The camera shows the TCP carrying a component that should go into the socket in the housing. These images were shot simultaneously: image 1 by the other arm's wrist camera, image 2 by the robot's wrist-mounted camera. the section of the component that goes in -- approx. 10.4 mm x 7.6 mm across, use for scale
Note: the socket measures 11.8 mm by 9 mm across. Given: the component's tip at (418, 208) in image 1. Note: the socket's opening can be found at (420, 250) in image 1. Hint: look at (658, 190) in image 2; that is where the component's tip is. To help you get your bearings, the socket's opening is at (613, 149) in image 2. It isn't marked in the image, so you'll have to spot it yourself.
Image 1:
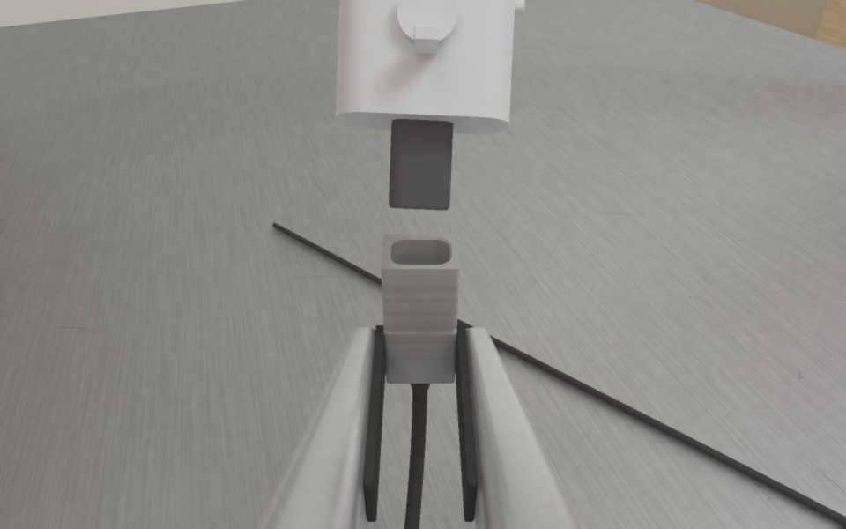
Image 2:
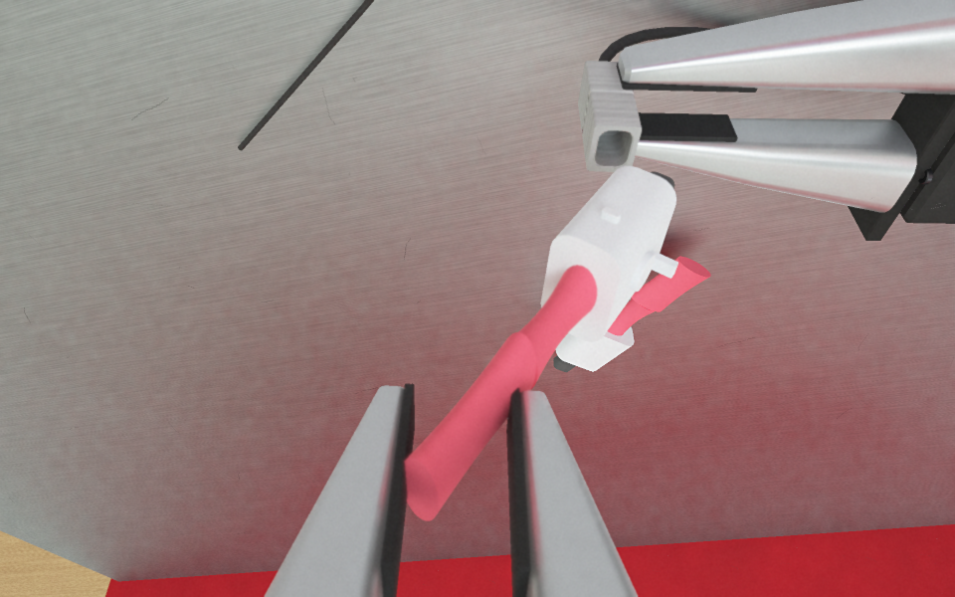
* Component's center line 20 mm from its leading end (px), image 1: (423, 90)
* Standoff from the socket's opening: 16 mm
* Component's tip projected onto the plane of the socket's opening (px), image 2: (649, 152)
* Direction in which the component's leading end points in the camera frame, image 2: [0.56, -0.59, 0.58]
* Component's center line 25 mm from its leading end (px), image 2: (615, 243)
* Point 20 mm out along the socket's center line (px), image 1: (420, 159)
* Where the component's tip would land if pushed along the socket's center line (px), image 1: (419, 280)
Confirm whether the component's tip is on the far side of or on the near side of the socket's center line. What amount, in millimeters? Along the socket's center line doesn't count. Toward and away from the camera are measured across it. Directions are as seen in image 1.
10 mm to the near side
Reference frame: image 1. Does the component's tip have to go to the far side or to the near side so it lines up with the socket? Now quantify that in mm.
10 mm to the far side
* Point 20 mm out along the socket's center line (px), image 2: (622, 199)
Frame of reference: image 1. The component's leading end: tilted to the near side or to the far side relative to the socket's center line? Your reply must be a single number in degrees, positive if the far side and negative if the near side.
-32.8
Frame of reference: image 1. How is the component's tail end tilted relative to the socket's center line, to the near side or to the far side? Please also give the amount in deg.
32.8° to the far side
